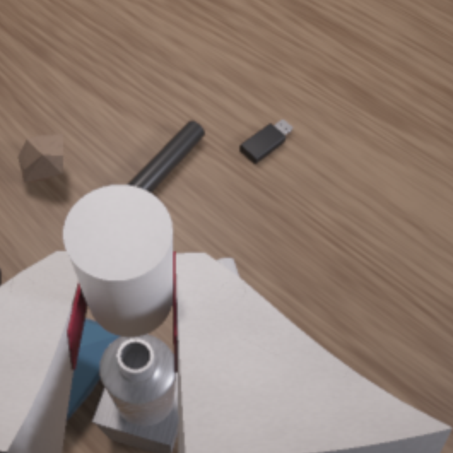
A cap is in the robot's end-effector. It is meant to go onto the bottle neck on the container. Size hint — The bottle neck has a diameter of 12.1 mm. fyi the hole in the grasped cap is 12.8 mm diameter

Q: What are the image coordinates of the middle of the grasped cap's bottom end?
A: [130, 298]
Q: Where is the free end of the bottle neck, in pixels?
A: [135, 355]
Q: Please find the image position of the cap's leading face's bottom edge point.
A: [129, 337]
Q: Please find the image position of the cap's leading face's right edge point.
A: [172, 298]
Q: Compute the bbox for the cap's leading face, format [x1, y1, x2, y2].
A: [88, 261, 172, 337]
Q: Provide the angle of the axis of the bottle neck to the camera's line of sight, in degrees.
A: 15°
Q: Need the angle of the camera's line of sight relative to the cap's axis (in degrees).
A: 21°
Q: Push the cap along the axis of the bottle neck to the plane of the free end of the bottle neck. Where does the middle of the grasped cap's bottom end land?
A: [143, 373]
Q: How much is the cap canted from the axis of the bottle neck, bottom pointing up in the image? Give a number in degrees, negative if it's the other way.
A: 0
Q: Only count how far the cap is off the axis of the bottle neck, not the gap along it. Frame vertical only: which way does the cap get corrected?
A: Toward the top
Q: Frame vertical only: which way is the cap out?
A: Toward the bottom
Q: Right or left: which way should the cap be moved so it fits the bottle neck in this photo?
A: left
